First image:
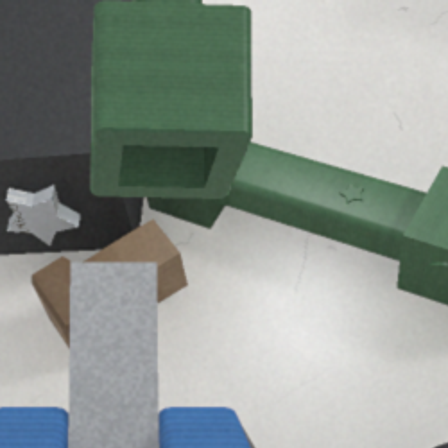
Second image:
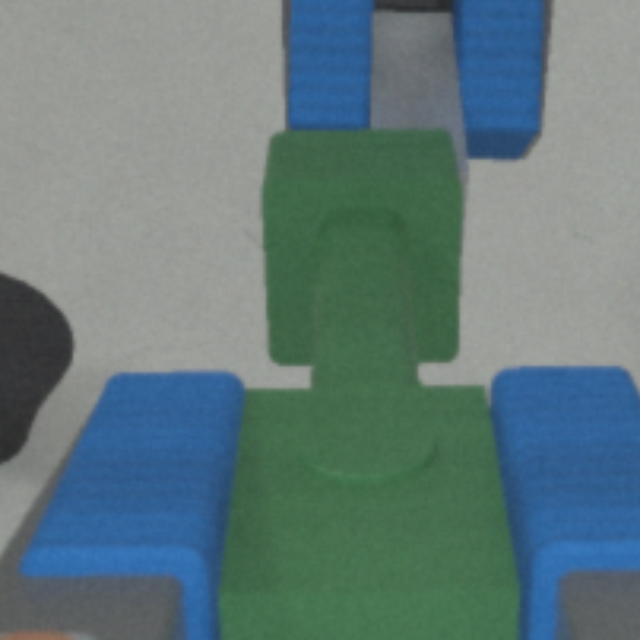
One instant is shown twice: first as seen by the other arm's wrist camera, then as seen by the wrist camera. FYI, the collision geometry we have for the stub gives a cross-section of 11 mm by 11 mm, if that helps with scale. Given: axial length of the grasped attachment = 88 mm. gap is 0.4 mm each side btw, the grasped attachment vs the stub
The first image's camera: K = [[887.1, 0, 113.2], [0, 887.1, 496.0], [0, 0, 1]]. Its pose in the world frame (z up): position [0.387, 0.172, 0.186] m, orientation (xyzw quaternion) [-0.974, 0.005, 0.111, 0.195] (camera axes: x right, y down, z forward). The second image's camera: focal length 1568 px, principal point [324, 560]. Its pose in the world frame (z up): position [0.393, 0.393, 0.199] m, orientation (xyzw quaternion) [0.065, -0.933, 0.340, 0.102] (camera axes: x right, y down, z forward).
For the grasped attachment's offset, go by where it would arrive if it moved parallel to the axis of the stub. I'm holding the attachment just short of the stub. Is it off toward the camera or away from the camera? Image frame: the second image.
It's off toward the camera.

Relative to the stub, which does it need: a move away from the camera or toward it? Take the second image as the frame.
away

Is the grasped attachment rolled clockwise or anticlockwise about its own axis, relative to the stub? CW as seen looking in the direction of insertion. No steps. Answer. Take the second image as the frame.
anticlockwise

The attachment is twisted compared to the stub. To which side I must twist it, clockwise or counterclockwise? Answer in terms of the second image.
Clockwise

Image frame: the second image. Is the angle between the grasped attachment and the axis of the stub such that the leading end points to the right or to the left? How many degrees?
1 degree left

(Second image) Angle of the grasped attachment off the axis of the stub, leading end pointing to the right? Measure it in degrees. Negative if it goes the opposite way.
-1

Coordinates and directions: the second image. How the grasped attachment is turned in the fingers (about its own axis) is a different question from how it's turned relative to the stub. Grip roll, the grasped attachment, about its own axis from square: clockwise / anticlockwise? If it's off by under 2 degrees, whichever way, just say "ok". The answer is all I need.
ok

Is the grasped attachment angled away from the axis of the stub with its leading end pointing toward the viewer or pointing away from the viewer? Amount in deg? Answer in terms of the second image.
9 degrees away

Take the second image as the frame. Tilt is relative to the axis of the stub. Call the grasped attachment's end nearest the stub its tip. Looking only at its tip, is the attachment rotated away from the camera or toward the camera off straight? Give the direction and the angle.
Away from the camera, 9°

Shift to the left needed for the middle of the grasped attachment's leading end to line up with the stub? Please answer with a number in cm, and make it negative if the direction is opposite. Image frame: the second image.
-0.63
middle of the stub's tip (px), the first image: [113, 283]
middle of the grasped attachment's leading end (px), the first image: [166, 167]
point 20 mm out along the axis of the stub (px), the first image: [113, 151]
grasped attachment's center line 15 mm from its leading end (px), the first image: [165, 57]
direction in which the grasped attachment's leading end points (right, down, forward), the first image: [0.00, 1.00, -0.08]
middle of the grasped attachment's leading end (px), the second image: [361, 218]
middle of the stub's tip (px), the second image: [418, 214]
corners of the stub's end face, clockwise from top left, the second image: [372, 170], [469, 172], [461, 257], [368, 255]
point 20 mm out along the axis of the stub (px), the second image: [423, 306]
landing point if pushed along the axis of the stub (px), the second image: [361, 161]
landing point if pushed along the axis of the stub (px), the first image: [167, 259]
